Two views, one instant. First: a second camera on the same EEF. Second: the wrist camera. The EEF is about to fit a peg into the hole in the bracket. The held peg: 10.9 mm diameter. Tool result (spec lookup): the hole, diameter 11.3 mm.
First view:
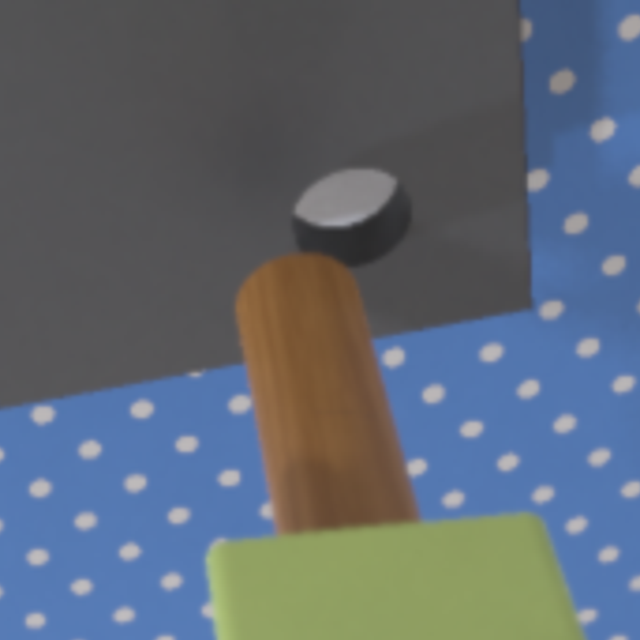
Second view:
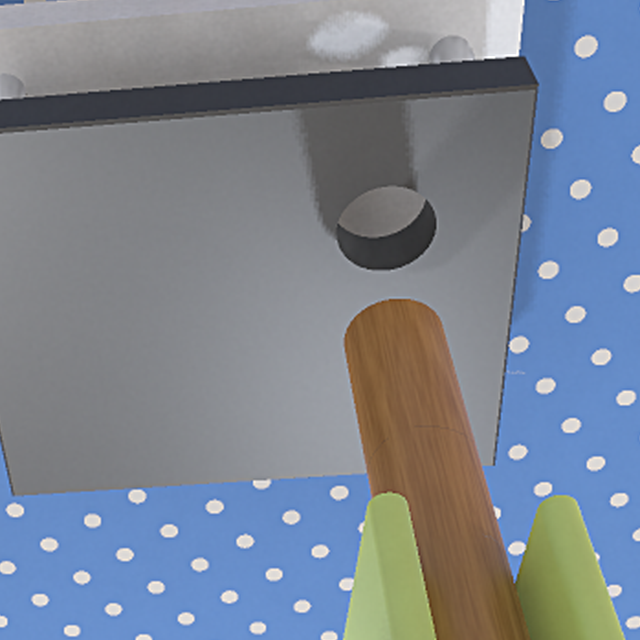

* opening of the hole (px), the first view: (351, 219)
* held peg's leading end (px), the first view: (297, 303)
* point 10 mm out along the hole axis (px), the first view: (370, 283)
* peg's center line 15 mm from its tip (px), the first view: (322, 414)
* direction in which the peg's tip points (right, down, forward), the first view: [0.00, -0.66, 0.75]
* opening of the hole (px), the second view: (386, 229)
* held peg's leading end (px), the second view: (393, 338)
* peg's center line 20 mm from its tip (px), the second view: (422, 463)
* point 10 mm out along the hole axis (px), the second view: (399, 280)
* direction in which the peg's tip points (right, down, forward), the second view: [0.00, -0.66, 0.75]
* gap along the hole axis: 11.4 mm
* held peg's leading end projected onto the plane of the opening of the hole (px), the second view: (379, 278)
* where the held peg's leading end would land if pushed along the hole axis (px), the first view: (280, 229)
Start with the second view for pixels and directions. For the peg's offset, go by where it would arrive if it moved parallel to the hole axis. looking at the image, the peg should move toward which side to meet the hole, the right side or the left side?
the right side
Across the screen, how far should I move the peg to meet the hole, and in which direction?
2.0 mm to the right
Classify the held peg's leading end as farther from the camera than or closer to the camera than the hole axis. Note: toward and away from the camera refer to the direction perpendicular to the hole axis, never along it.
farther
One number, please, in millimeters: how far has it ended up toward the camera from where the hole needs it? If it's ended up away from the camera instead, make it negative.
-6.4 mm
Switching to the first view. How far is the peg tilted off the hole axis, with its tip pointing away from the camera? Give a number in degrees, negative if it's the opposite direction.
0
